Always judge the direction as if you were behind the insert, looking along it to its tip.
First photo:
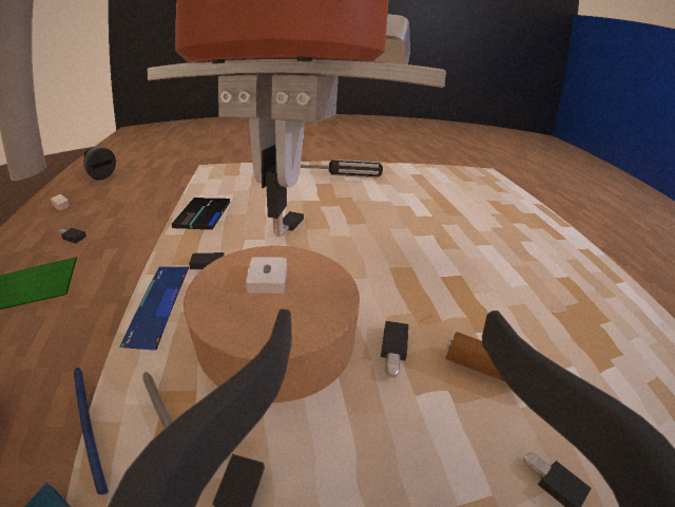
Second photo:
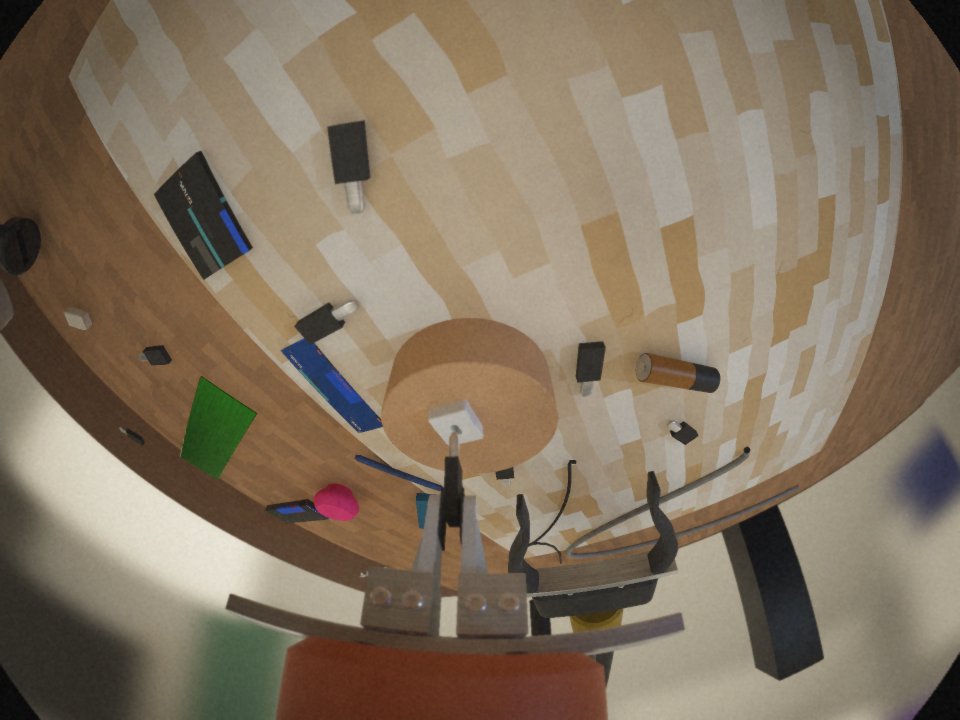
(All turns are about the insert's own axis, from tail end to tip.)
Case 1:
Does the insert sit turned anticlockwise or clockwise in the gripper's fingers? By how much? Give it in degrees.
Anticlockwise, 5 degrees
